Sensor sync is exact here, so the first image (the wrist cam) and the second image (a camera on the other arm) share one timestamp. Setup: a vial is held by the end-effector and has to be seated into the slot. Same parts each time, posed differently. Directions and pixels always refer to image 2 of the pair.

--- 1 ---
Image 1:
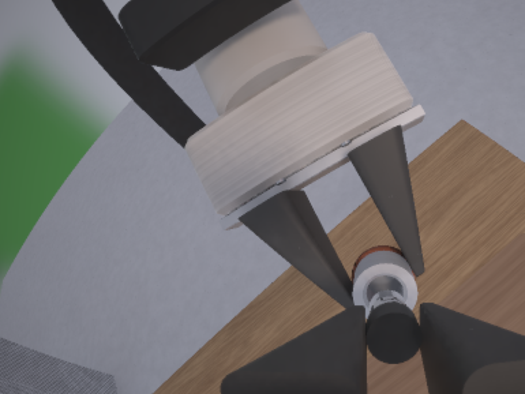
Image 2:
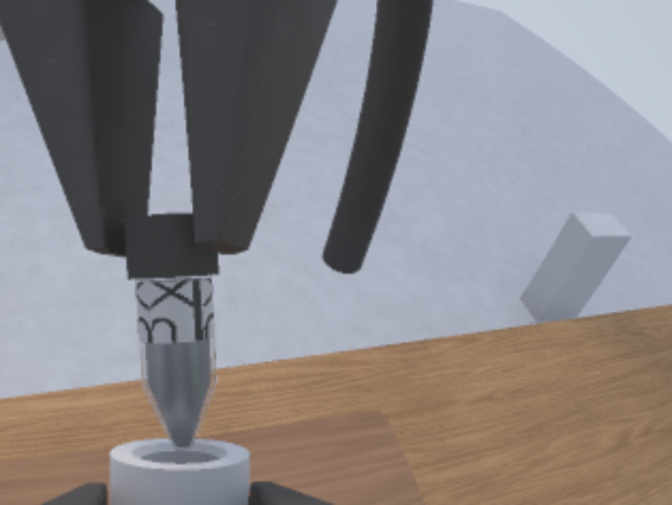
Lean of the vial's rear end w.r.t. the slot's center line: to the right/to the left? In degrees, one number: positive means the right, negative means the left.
-3

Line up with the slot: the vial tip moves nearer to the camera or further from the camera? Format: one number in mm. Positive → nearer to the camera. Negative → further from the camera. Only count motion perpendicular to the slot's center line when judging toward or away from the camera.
1.7

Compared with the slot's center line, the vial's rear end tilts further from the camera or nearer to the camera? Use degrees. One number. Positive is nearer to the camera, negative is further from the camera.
5

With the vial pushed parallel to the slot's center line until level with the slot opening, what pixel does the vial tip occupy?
(182, 450)

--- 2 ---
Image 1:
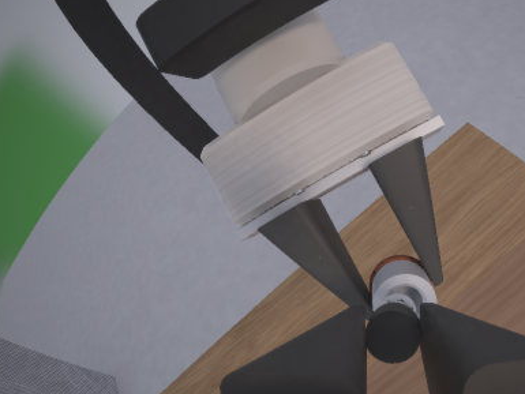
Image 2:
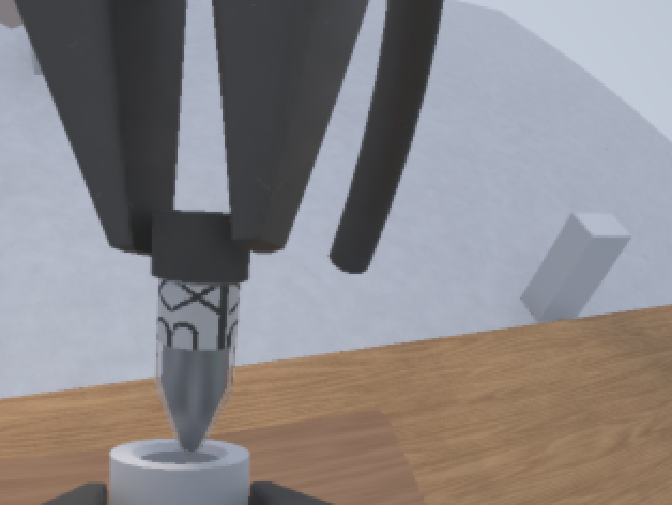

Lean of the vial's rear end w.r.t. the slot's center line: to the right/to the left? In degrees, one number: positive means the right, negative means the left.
3

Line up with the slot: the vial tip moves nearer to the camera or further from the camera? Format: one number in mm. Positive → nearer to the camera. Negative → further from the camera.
-1.7

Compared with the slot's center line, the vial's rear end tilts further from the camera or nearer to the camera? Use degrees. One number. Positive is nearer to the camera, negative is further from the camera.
11

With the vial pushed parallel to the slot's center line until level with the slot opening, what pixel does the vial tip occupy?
(189, 454)
